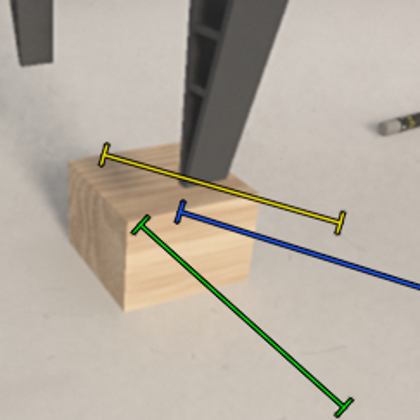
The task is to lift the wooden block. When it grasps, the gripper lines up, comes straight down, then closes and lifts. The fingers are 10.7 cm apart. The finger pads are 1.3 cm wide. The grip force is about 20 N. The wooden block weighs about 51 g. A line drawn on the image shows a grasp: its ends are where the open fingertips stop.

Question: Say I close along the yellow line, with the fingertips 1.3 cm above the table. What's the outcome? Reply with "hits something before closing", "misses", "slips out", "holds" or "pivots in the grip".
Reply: misses
